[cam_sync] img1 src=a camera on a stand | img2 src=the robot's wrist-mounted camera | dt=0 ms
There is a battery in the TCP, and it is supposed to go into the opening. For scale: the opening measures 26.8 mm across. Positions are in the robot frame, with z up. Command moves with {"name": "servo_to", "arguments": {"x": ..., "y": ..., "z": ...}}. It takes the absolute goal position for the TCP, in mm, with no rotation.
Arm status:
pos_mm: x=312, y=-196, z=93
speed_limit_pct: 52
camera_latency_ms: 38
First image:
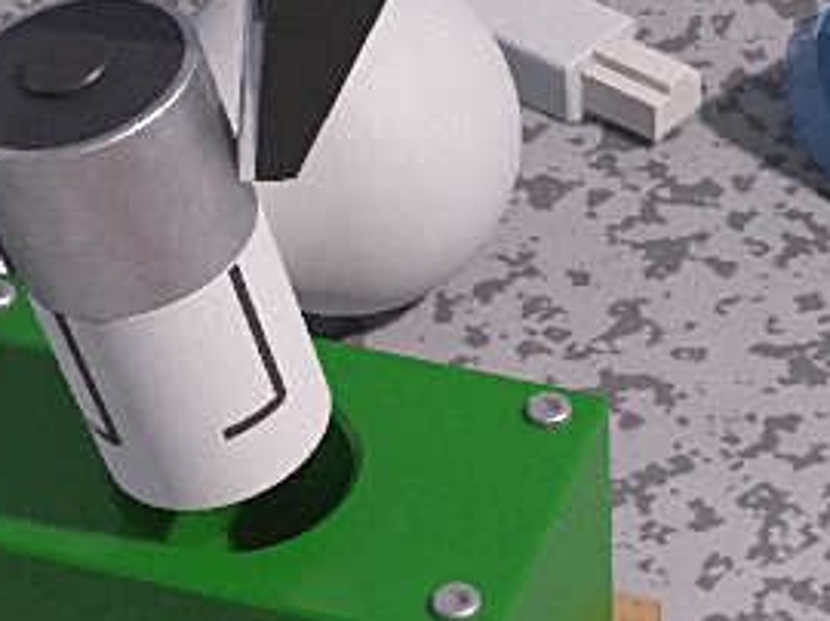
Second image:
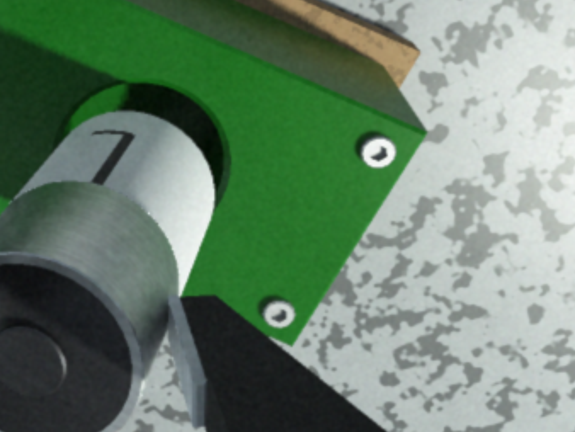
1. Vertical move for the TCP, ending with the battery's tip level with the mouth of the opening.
{"name": "servo_to", "arguments": {"x": 312, "y": -196, "z": 86}}
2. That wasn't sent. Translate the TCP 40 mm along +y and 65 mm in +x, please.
{"name": "servo_to", "arguments": {"x": 377, "y": -156, "z": 93}}
